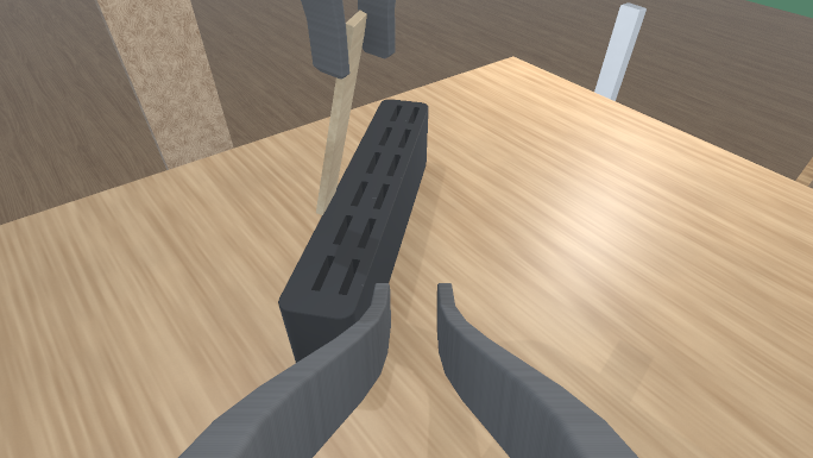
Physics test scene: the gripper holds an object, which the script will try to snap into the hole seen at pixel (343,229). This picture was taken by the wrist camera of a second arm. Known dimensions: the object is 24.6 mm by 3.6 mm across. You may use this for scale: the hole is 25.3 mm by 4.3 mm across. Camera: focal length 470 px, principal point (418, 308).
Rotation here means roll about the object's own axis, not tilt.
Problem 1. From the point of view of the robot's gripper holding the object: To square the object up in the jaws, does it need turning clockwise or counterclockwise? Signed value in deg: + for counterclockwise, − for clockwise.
-28
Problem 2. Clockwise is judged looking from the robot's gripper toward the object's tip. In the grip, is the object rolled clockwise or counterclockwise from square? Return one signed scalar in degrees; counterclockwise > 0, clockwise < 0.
+28
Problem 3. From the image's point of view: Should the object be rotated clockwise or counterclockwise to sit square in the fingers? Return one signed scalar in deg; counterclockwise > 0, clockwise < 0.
-28
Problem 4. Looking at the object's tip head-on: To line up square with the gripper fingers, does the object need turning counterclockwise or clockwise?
Counterclockwise
